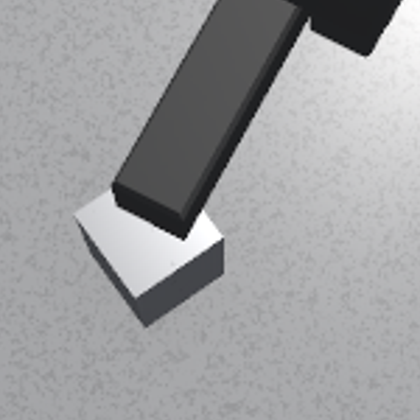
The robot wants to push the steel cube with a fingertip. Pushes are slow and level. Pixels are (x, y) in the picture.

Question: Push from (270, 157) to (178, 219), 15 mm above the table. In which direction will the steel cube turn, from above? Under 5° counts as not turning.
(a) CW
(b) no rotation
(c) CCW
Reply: b
